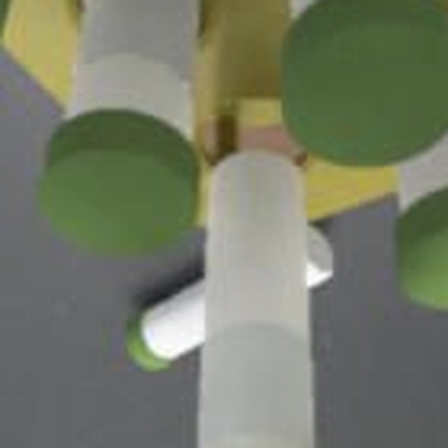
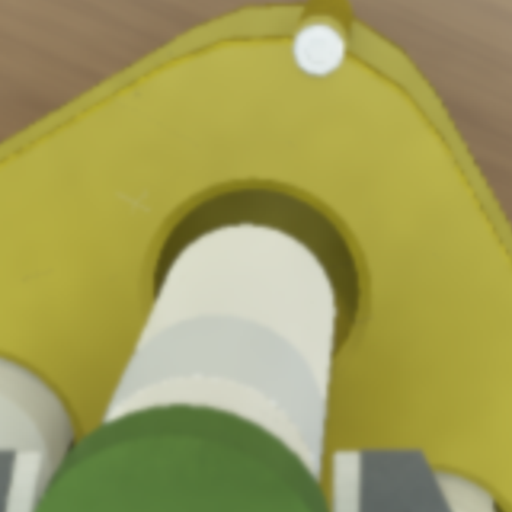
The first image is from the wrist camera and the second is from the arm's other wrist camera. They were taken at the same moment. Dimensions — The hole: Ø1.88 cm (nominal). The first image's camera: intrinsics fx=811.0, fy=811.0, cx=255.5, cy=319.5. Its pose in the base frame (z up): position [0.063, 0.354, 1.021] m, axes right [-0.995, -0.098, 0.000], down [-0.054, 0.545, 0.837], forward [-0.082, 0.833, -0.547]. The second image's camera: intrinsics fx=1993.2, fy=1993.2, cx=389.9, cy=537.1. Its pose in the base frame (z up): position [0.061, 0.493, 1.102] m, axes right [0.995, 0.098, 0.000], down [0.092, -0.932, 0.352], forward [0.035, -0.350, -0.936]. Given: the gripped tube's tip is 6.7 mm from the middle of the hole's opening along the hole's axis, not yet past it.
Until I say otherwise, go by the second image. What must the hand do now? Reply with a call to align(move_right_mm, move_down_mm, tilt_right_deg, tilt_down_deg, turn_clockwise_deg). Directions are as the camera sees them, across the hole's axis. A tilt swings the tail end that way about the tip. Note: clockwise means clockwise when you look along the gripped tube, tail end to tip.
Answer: align(0.2, 0.4, 0, 0, 0)
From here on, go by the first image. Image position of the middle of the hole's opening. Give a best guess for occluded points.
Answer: (255, 148)
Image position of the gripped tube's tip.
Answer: (256, 180)
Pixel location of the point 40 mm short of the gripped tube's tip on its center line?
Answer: (256, 404)
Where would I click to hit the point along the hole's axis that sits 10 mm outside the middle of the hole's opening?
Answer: (255, 193)
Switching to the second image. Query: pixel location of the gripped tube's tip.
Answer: (248, 308)
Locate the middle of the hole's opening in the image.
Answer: (255, 294)
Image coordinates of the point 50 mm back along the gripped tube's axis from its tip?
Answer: (198, 499)
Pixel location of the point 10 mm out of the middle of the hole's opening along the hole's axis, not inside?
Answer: (248, 322)
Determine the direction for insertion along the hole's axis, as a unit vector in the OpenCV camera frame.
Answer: [0.00, -0.35, 0.94]
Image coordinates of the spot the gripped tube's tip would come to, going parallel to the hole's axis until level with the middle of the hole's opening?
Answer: (253, 290)
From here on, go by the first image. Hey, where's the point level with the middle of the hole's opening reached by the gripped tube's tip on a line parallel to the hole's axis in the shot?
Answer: (256, 149)
